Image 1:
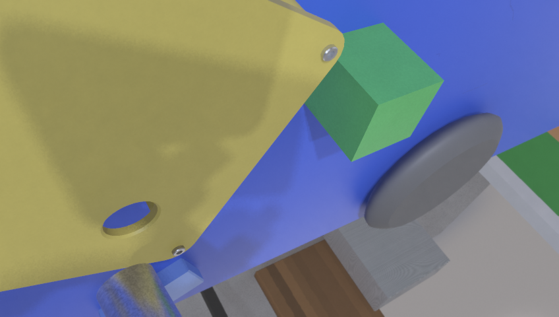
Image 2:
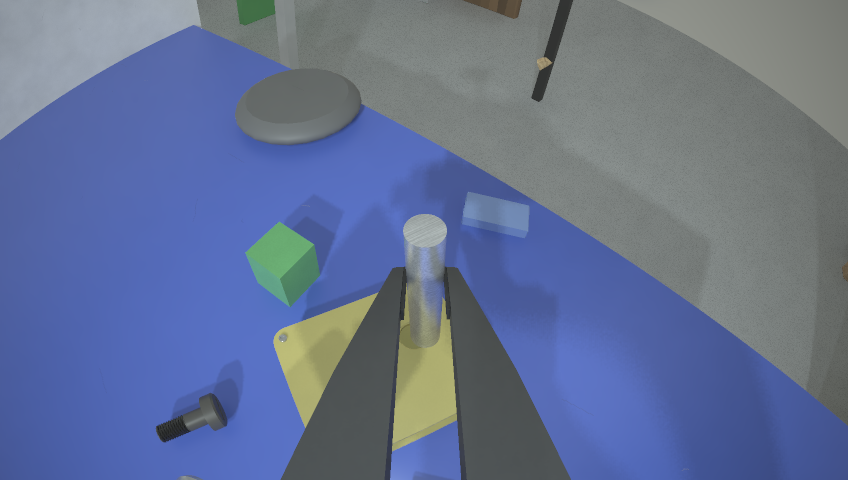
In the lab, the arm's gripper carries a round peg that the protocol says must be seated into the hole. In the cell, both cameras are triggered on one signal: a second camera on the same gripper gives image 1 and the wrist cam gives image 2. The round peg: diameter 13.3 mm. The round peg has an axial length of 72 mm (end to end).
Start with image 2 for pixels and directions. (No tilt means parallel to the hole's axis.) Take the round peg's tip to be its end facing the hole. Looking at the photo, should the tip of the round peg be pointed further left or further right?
It should be pointed further left.
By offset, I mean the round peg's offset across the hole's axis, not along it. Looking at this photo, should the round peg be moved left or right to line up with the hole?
It should be moved left.
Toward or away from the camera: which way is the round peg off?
Toward the camera
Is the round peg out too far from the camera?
No
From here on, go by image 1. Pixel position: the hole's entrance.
(131, 220)
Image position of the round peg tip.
(125, 283)
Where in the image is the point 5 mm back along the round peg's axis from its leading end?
(135, 301)
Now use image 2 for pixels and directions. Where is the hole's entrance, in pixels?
(413, 335)
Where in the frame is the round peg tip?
(425, 334)
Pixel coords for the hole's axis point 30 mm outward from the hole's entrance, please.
(419, 306)
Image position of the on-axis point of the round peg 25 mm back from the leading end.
(425, 307)
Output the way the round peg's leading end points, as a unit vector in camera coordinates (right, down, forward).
[0.00, 0.62, 0.78]
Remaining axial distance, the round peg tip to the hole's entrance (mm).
16.4 mm
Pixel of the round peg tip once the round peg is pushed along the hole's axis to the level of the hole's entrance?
(421, 348)
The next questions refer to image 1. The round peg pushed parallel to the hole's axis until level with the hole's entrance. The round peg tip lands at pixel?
(101, 224)
